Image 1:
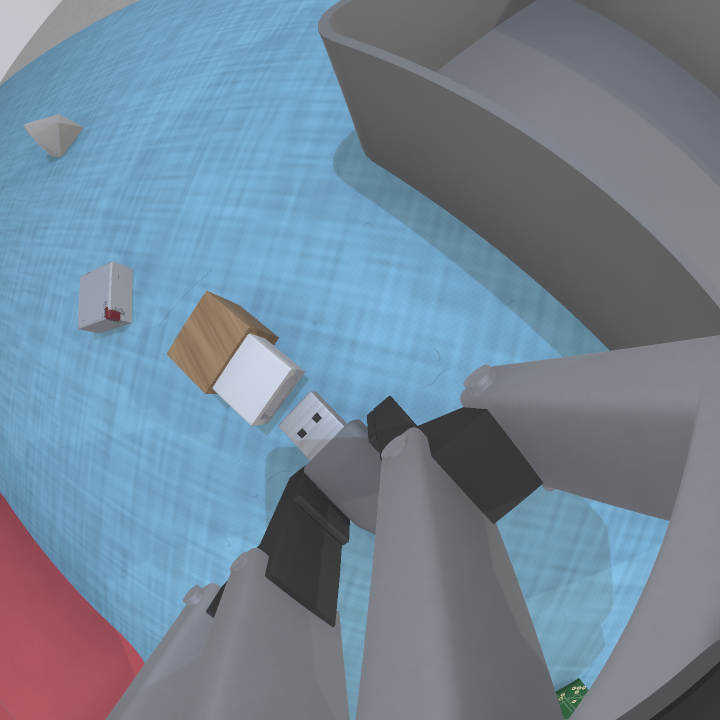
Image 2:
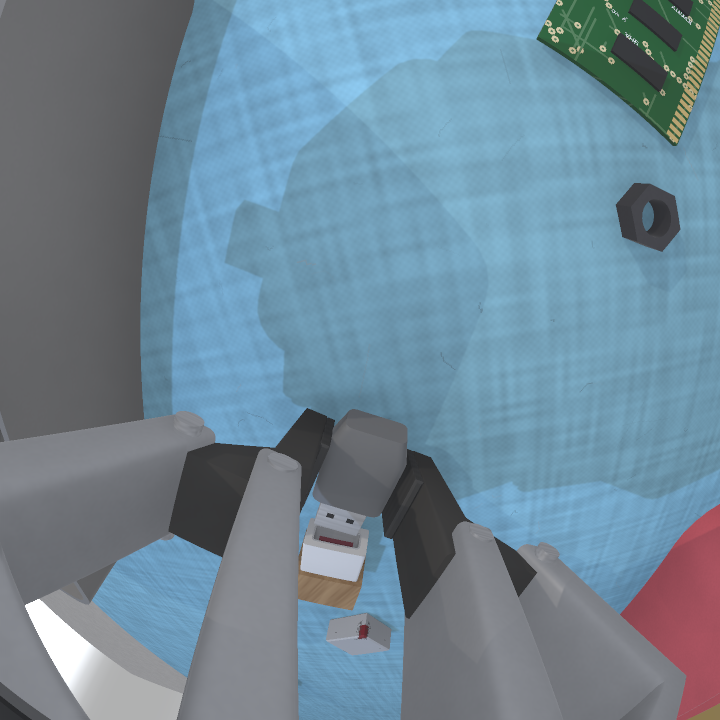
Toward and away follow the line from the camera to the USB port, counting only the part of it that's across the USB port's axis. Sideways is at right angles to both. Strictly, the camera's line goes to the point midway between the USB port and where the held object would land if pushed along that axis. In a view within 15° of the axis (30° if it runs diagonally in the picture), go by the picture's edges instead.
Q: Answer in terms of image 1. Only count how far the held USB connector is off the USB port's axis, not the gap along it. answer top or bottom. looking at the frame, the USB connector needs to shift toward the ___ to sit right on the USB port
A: bottom

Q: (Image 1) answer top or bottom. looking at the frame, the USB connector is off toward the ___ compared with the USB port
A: top

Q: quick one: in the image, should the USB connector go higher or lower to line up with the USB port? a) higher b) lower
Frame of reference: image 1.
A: b

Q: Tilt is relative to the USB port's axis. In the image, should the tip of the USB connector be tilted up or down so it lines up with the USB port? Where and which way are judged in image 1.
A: down

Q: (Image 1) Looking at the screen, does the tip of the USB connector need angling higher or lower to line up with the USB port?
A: Lower
